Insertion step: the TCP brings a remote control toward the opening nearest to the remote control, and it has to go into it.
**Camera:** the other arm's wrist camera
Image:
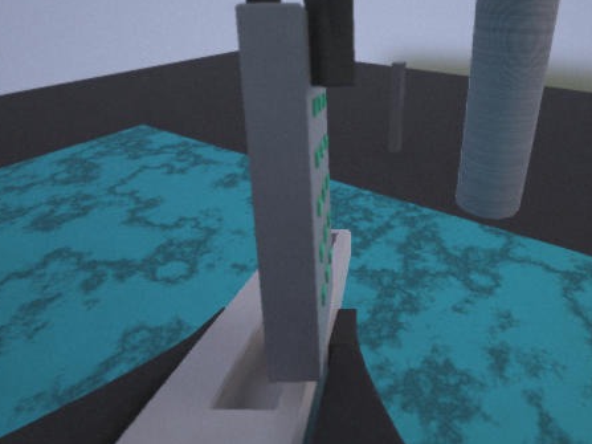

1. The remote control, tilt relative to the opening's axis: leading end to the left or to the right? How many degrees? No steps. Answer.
2 deg right
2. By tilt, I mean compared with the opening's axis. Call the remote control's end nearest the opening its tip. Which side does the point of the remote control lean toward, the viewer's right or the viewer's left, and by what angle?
The viewer's right, 2°
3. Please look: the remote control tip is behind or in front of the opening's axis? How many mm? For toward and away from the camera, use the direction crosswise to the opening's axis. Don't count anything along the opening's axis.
3.3 mm in front
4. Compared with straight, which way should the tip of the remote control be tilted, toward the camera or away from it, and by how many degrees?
Toward the camera, 7°
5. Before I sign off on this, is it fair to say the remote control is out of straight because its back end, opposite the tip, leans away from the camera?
No
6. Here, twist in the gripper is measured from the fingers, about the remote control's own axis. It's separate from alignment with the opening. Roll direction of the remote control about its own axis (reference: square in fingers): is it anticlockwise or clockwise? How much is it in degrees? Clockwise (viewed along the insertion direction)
32 deg clockwise
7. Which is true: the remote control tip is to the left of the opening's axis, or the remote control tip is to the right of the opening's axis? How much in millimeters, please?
11.1 mm right
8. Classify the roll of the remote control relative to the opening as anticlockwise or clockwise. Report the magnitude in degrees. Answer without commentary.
2 deg anticlockwise
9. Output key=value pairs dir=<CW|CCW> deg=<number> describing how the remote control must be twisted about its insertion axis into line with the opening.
dir=CW deg=2
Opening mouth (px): (269, 350)
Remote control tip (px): (306, 325)
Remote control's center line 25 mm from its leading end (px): (302, 247)
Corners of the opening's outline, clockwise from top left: (265, 312), (308, 313), (275, 407), (211, 406)
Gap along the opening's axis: 8.4 mm
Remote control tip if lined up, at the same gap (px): (268, 324)
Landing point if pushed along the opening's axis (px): (307, 352)
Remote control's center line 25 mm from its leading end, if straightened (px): (305, 243)
